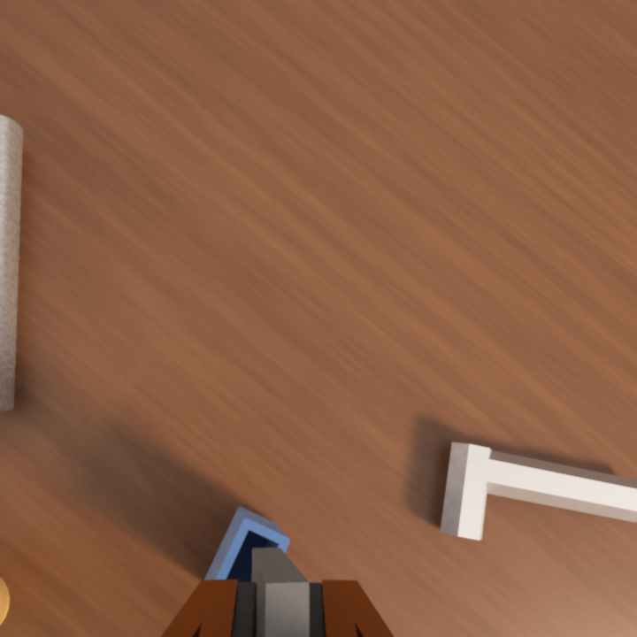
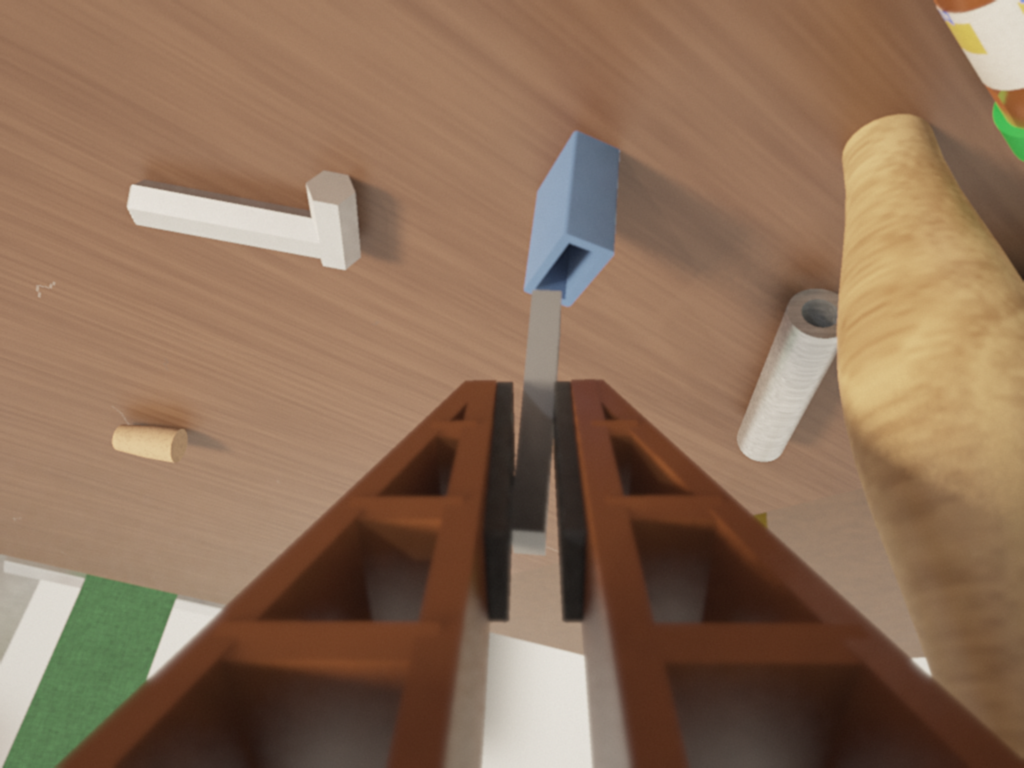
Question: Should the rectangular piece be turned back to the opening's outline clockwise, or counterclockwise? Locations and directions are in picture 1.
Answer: clockwise
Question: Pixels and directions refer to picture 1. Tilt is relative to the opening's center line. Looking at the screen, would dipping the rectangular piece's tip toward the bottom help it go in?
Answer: No
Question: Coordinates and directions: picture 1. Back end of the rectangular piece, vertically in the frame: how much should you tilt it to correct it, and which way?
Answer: 2.8°, down
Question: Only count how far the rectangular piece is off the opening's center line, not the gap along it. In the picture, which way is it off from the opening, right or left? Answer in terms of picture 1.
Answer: right
